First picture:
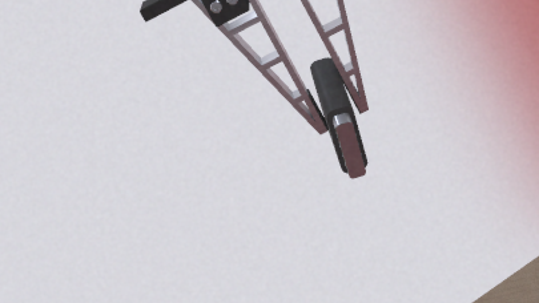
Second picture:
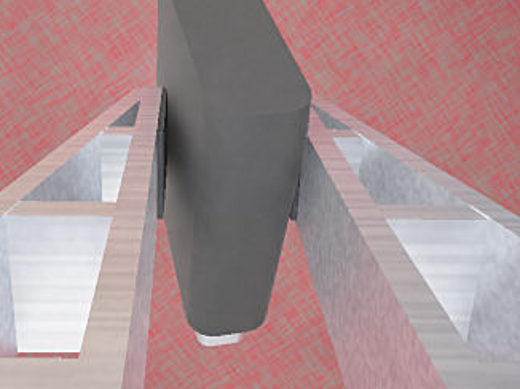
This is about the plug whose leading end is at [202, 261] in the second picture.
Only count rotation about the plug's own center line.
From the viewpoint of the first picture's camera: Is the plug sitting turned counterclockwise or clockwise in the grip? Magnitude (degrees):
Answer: 11.2° clockwise
